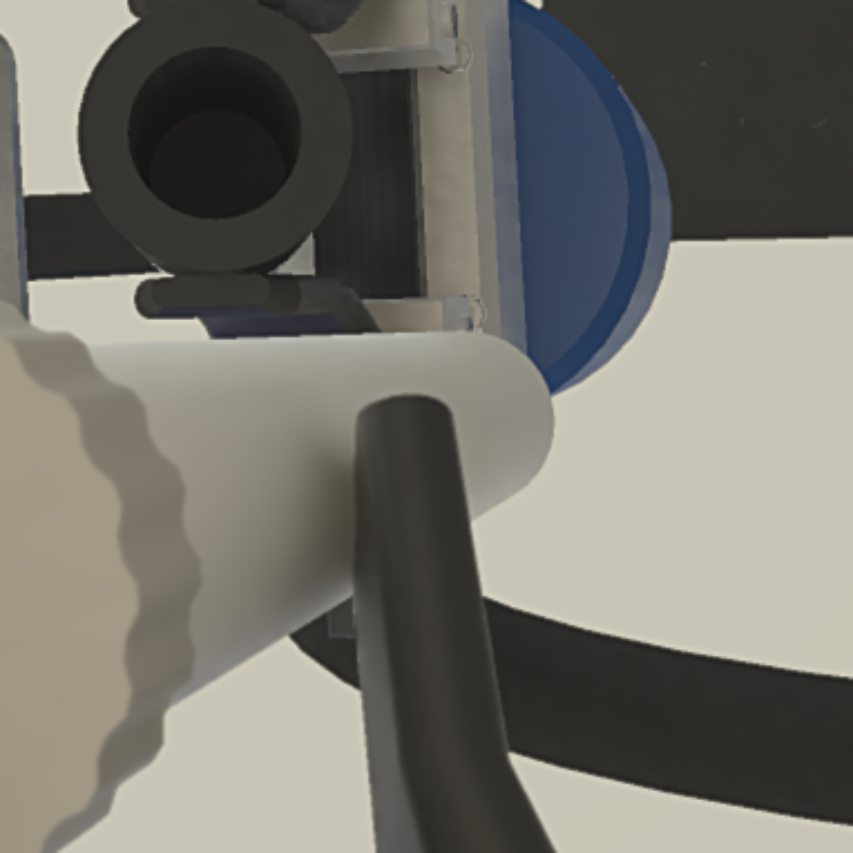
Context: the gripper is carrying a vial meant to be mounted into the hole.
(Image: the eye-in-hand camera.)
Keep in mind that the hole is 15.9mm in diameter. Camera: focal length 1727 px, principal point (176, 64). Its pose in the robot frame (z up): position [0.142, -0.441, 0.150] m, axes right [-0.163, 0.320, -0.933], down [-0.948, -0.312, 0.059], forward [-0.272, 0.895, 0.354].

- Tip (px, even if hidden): (469, 417)
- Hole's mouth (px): (214, 132)
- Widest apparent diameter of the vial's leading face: 159 px
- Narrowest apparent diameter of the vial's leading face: 150 px
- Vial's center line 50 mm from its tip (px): (311, 464)
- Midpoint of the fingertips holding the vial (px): (156, 492)
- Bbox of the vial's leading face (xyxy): [394, 340, 547, 495]
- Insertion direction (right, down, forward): [0.03, 0.16, 0.99]
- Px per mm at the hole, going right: 11.0
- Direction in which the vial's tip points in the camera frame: [0.34, 0.14, 0.93]
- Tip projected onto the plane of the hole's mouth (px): (455, 412)
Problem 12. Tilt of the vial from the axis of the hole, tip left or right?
Right
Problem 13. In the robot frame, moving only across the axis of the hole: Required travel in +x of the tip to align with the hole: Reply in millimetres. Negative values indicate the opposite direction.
25.6
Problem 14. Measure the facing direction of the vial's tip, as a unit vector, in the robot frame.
[-0.44, 0.90, 0.03]
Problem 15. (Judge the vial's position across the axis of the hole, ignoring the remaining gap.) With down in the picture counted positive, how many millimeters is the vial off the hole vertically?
25.0 mm
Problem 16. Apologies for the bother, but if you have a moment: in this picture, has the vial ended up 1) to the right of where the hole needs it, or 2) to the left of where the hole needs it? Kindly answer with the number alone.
1
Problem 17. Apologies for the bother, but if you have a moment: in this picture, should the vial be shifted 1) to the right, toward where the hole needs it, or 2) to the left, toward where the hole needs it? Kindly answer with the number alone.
2
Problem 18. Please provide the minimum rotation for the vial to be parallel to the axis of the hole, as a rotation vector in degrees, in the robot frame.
[16, 8, 0]
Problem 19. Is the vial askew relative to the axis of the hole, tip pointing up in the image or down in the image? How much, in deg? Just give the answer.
Up, 1°
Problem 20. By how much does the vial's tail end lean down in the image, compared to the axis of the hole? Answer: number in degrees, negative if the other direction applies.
1
